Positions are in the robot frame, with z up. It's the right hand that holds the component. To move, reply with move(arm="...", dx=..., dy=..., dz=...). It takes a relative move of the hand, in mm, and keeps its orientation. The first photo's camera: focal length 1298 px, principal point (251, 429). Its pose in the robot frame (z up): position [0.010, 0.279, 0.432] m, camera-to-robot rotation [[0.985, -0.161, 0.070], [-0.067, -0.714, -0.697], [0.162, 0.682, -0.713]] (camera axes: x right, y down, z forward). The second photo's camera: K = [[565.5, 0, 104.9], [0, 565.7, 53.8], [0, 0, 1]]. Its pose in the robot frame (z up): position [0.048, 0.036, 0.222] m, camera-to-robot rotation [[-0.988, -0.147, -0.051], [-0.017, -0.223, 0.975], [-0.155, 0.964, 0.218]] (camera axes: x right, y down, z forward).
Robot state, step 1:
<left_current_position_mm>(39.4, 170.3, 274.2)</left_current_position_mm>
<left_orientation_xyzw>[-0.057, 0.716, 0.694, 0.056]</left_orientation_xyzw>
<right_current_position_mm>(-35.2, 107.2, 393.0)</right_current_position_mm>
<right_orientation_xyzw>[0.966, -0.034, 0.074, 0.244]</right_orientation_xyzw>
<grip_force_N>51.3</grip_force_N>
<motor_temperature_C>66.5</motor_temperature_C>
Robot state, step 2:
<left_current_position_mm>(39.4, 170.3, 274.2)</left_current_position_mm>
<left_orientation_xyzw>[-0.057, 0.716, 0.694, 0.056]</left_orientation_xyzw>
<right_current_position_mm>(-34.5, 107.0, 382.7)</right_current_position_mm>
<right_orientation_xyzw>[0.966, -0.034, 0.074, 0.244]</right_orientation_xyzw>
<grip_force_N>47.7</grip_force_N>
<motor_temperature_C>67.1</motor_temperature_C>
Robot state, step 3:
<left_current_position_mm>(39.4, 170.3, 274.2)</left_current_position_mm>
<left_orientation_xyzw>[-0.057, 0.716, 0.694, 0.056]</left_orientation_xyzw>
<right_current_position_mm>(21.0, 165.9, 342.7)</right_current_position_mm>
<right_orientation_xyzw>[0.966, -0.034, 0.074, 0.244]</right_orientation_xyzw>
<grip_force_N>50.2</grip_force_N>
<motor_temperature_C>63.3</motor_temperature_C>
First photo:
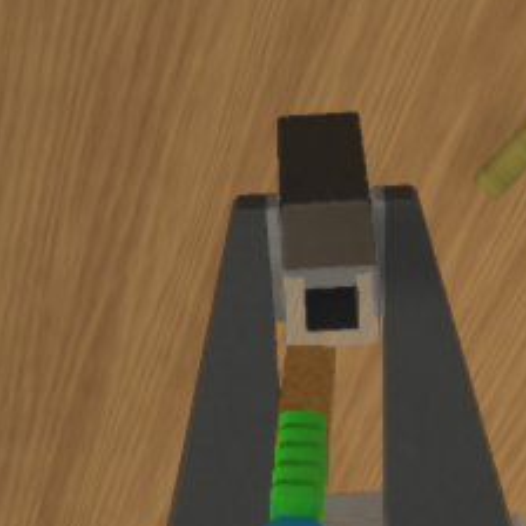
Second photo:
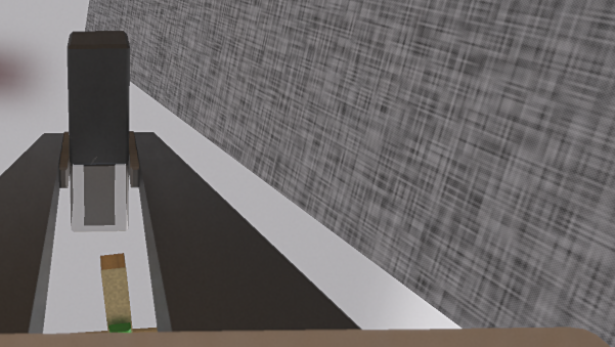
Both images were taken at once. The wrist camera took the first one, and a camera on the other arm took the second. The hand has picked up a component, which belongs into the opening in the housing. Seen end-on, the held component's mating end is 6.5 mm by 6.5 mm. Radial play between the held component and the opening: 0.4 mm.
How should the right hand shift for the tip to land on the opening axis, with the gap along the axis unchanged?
move(arm="right", dx=3.3, dy=-1.6, dz=0.6)
